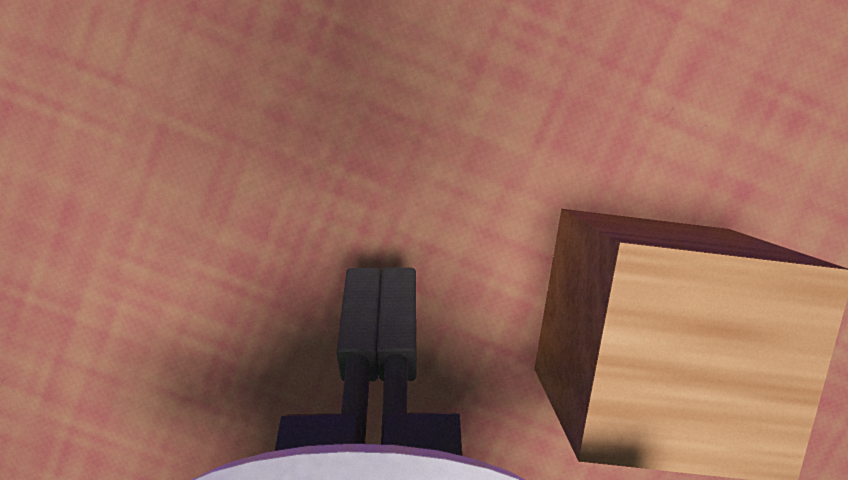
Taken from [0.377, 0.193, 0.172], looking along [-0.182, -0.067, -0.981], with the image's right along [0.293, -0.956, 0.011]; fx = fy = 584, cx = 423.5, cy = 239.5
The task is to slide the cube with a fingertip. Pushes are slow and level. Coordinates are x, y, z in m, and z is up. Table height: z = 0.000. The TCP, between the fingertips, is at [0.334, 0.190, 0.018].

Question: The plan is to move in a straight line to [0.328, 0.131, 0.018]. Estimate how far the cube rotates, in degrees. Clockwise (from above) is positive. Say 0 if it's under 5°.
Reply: -27

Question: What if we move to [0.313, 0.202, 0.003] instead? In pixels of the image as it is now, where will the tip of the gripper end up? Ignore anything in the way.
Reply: [329, 322]

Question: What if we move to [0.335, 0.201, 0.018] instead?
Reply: [344, 269]

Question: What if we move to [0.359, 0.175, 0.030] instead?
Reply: [467, 218]

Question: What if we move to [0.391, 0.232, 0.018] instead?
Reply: [286, 27]

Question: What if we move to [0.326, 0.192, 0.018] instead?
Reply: [366, 307]
